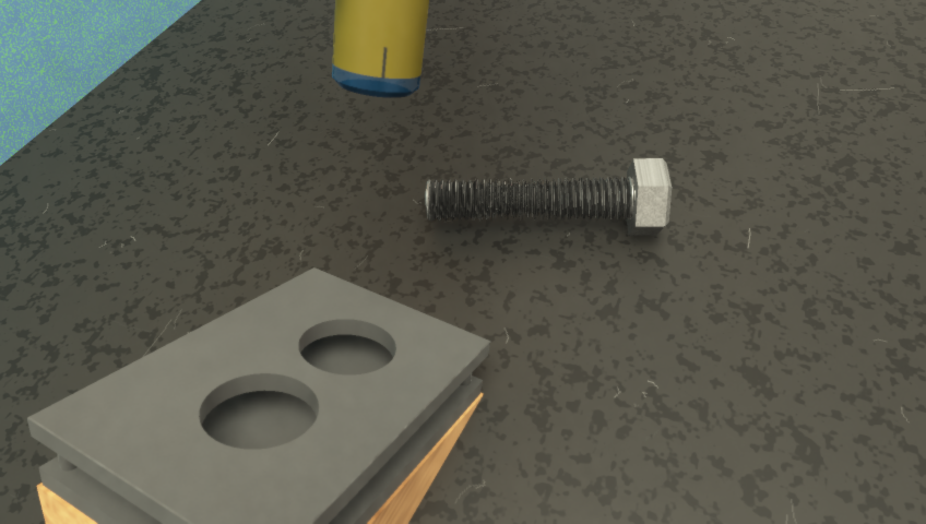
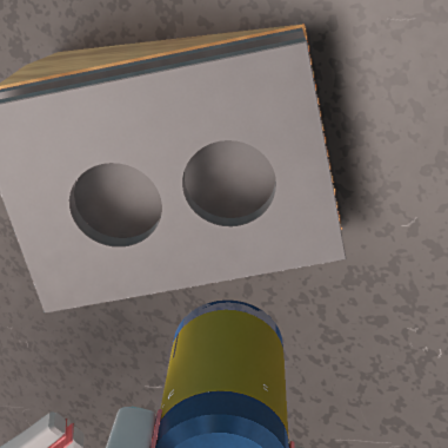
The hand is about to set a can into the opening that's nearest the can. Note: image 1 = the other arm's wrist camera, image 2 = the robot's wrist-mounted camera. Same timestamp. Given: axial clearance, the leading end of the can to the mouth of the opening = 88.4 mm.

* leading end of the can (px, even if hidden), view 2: [228, 341]
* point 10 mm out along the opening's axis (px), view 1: [349, 321]
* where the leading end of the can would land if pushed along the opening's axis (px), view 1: [355, 341]
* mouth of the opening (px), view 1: [348, 345]
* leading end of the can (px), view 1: [375, 88]
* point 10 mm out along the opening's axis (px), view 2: [227, 196]
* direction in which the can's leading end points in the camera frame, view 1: [-0.15, 0.87, 0.47]
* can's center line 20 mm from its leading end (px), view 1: [381, 14]

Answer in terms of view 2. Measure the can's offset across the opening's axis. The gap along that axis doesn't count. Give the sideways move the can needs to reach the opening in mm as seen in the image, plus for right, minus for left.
-3.6 mm

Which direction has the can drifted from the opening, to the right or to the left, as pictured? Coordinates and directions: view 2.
It has drifted to the right.
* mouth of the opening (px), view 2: [229, 184]
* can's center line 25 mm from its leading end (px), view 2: [223, 423]
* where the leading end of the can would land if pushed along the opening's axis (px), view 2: [239, 183]
